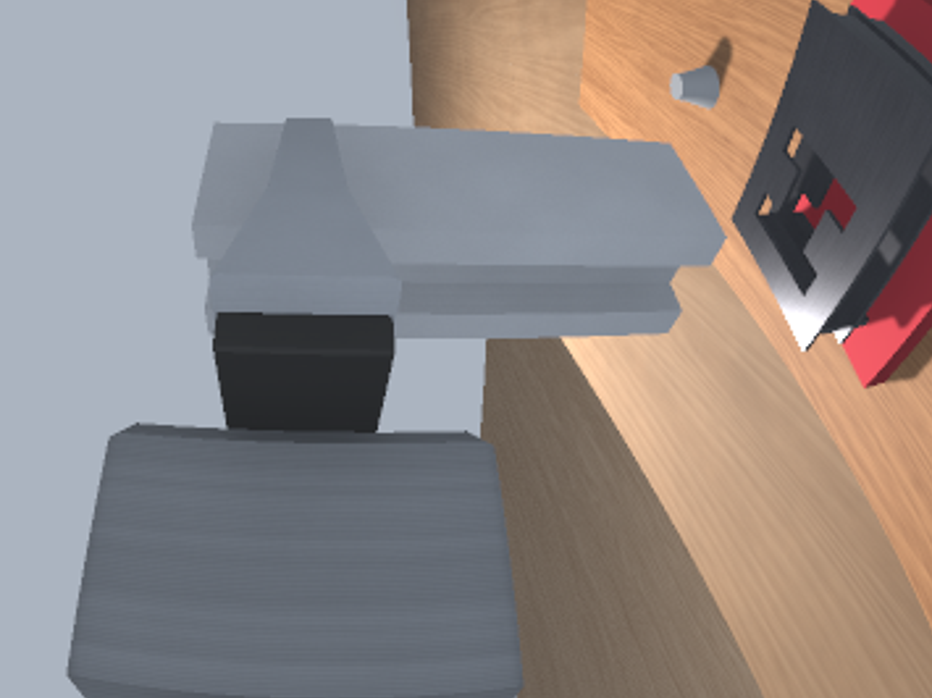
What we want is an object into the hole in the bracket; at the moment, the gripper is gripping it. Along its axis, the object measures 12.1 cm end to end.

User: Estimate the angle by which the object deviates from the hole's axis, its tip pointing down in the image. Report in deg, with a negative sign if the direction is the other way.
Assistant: 5

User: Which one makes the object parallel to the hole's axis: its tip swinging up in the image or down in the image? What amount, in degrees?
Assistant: 5° up

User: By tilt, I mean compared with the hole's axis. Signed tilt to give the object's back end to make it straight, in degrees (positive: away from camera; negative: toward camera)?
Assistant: +4°

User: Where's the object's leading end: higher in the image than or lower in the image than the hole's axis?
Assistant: Lower

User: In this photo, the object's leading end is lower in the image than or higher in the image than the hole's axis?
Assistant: Lower

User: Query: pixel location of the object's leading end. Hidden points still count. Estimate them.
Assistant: [671, 238]

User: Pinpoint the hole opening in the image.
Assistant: [800, 211]

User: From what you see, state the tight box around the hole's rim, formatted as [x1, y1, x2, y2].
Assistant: [758, 128, 851, 292]

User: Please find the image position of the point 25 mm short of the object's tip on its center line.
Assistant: [591, 236]

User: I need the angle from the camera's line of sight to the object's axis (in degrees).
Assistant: 57

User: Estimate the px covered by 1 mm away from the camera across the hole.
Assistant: 2.0

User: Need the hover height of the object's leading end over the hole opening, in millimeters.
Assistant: 50.0

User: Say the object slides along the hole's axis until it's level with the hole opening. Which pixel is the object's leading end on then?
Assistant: [805, 226]

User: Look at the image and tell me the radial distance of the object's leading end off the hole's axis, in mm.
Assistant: 5.0
